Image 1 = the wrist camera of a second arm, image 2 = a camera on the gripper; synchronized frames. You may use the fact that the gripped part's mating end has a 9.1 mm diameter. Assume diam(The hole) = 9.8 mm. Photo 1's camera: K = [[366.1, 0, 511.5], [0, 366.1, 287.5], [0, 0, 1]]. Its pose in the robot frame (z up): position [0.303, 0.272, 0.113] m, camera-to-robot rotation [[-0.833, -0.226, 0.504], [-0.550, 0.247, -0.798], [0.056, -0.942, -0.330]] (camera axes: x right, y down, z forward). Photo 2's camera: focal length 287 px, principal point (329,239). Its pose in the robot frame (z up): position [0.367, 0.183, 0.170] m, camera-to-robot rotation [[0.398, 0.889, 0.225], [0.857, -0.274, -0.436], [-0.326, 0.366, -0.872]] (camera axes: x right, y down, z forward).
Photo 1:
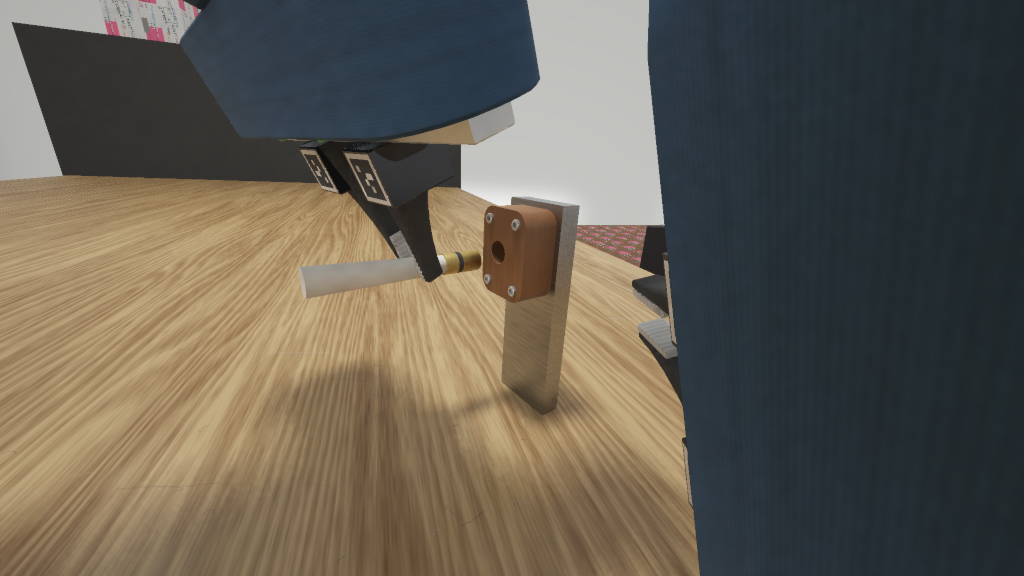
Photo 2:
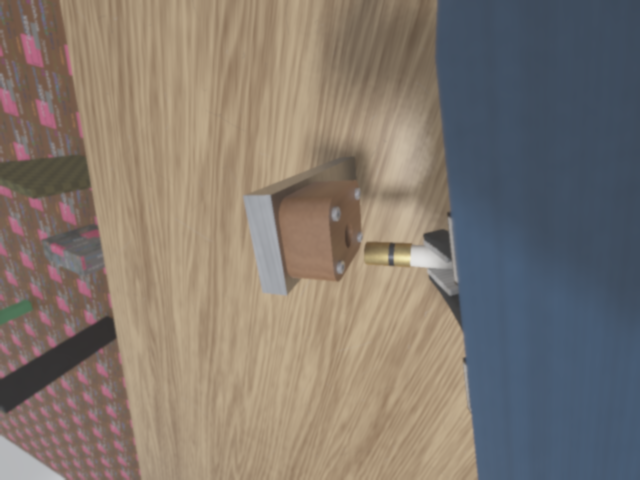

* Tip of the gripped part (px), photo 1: (476,259)
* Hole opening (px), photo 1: (497,252)
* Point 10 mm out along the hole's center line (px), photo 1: (478,254)
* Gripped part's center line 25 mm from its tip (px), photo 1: (424,266)
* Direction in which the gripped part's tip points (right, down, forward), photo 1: [0.79, -0.16, 0.59]
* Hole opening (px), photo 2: (348,234)
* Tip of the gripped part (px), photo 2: (366,252)
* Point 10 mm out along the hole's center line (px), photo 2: (375,235)
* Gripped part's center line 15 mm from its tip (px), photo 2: (405,255)
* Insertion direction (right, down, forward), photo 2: [-0.94, -0.04, 0.34]
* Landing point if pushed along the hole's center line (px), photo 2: (353,252)
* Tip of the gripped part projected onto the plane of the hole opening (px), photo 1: (485,258)

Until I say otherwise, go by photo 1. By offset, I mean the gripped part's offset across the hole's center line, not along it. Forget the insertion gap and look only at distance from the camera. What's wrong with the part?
Too far from the camera.

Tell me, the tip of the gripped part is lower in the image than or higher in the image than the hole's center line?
Lower
